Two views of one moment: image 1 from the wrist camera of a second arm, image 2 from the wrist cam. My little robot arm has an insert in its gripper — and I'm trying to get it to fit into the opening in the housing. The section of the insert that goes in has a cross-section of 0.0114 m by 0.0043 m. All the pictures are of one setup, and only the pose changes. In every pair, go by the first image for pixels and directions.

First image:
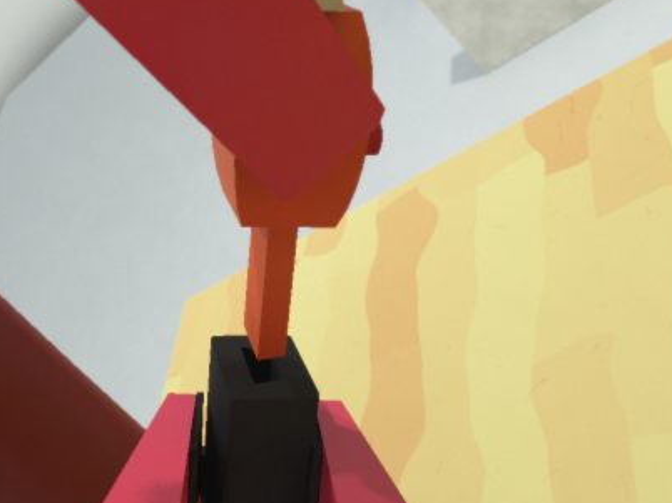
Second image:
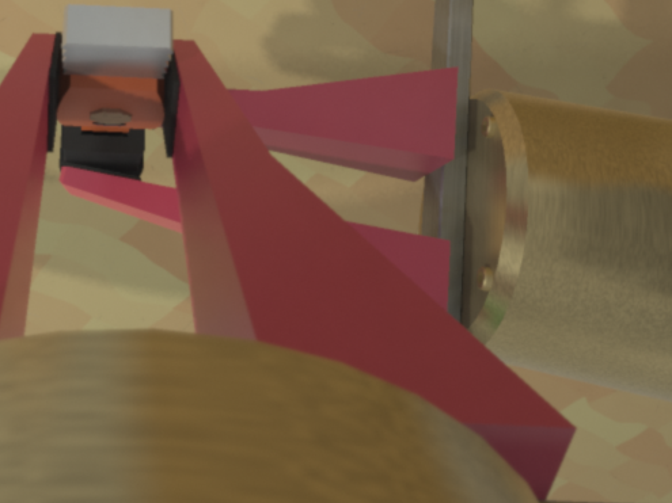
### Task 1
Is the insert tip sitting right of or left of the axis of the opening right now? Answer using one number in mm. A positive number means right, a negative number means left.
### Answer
0
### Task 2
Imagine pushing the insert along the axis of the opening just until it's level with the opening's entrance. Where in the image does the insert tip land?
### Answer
(262, 364)

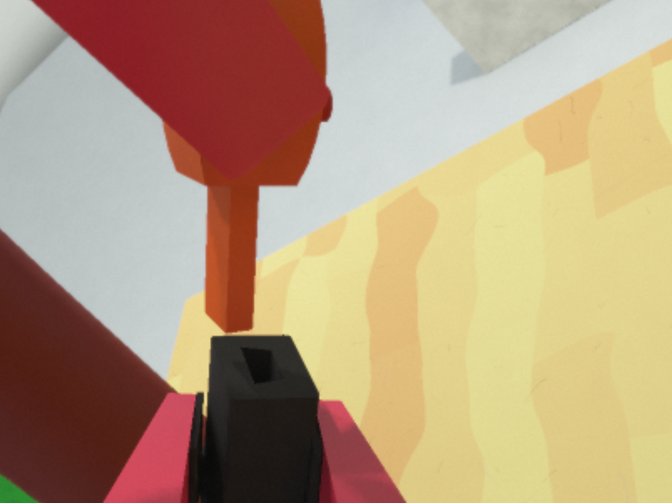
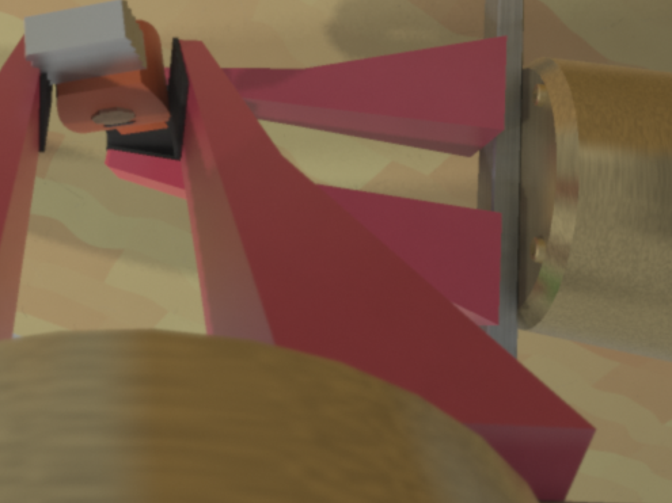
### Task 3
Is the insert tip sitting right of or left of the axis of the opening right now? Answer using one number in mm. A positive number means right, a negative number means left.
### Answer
-5
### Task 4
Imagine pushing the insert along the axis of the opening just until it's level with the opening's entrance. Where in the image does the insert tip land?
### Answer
(226, 365)
